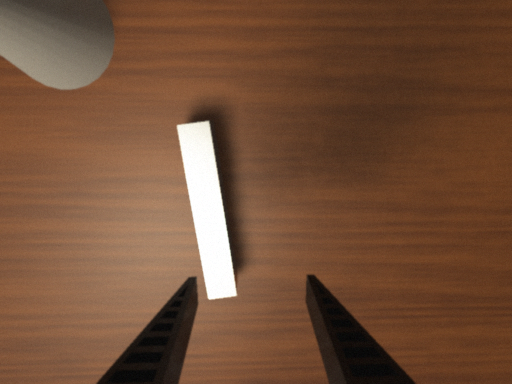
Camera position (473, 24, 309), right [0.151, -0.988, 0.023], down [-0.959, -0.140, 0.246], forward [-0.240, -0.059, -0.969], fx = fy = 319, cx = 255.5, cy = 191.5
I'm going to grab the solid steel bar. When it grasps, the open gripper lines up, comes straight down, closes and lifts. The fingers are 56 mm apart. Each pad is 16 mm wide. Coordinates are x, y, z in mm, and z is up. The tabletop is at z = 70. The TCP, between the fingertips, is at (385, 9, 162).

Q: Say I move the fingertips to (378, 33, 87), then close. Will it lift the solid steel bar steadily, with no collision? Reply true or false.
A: true

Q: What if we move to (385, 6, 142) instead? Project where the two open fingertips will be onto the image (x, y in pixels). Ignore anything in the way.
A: (208, 272) and (305, 270)

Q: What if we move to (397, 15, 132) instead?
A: (198, 244) and (291, 242)

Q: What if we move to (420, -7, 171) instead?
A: (237, 239) and (358, 237)

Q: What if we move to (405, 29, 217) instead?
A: (116, 322) and (286, 318)

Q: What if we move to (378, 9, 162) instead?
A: (196, 302) and (303, 300)

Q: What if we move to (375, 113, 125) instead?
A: (35, 252) and (126, 250)

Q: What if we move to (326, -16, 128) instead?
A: (233, 345) and (317, 343)

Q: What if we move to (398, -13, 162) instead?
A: (242, 273) and (352, 271)
